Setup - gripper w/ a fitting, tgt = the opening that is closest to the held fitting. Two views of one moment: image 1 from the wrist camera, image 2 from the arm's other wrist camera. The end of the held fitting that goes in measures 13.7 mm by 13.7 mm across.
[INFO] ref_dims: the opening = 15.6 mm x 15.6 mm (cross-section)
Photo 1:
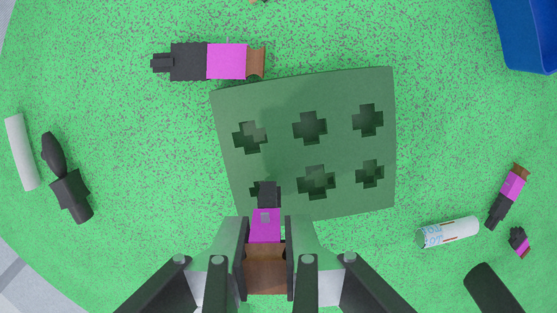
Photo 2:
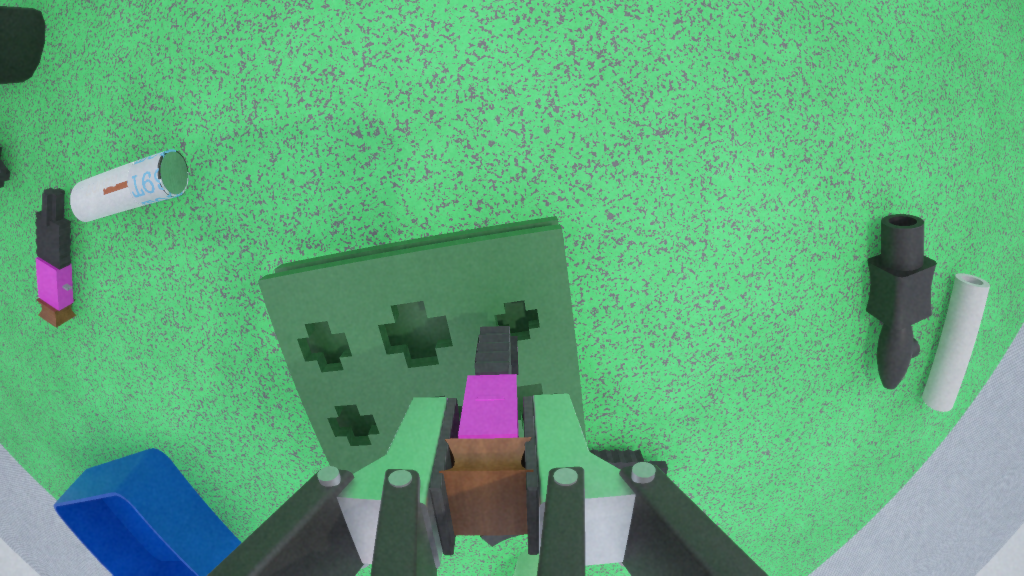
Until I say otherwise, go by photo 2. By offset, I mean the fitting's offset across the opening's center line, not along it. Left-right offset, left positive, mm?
6.7 mm
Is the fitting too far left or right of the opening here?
left
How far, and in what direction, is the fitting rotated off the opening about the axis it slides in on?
7 degrees clockwise
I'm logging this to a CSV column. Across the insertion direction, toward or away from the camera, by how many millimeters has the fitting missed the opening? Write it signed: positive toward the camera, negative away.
-5.0
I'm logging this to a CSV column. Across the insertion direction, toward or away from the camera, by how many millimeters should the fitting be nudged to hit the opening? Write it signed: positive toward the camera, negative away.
5.0
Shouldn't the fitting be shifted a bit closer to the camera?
Yes
